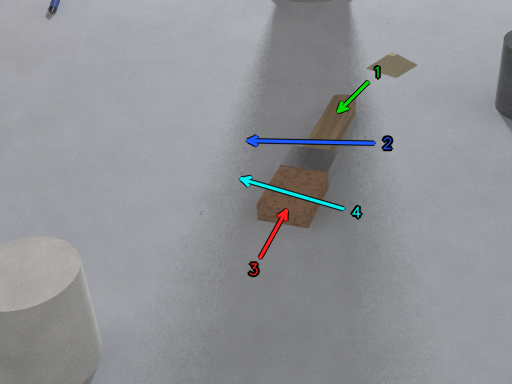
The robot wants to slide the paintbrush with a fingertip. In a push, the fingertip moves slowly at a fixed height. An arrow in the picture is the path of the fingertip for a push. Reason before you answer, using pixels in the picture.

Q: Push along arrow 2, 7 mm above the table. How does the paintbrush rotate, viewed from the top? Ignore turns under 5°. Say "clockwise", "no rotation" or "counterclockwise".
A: Center of mass: (314, 158)
Path: (373, 143) to (248, 140)
Looking along the push, its line passes 21 mm right of the center of mass.
Pushing on the right turns it counterclockwise.
Answer: counterclockwise
